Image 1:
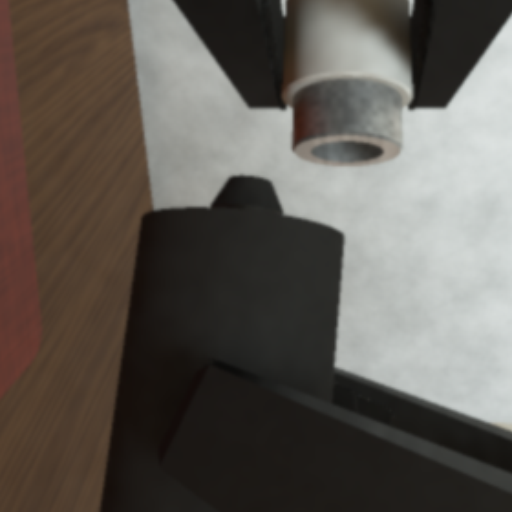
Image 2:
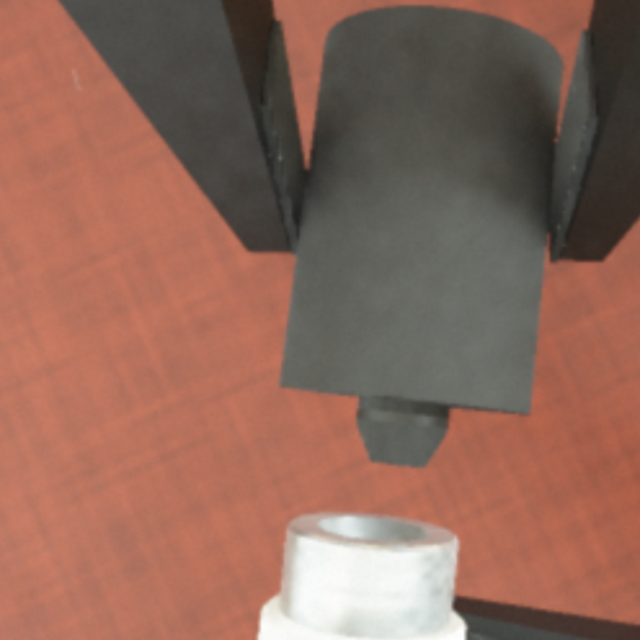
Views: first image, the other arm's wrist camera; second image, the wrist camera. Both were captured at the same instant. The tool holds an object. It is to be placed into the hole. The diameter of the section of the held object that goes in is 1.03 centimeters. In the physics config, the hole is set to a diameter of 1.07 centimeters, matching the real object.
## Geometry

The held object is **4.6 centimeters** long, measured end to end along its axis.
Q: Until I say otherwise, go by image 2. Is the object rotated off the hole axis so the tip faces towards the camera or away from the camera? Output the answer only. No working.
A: towards
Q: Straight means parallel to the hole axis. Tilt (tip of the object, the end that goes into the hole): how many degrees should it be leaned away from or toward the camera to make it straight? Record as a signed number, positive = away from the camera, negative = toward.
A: 4°
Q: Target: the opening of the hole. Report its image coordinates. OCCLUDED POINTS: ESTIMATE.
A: (373, 528)
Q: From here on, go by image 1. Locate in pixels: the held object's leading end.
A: (250, 181)
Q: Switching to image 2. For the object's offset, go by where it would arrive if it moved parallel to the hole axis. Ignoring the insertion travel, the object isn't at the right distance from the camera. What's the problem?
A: It's too far from the camera.
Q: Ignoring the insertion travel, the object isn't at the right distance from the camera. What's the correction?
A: Bring it closer to the camera.
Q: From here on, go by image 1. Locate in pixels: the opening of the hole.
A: (347, 152)
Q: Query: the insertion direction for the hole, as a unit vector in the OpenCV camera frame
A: [0.00, -0.97, 0.25]
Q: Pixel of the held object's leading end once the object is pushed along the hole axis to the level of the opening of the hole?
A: (251, 149)
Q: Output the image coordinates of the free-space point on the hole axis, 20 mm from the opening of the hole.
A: (347, 290)
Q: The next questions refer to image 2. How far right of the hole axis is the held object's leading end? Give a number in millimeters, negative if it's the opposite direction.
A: 2
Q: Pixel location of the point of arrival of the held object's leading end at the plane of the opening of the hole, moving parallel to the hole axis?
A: (393, 506)
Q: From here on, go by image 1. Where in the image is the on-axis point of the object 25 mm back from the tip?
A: (230, 362)
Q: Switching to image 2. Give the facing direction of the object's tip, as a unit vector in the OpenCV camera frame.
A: [-0.11, 0.99, -0.08]
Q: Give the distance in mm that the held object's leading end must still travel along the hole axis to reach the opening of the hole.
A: 5 mm
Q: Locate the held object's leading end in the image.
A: (397, 464)
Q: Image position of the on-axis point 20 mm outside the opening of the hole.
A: (395, 321)
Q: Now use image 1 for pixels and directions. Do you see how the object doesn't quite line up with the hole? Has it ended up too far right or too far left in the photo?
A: It's ended up too far left.
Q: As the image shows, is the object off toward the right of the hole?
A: No
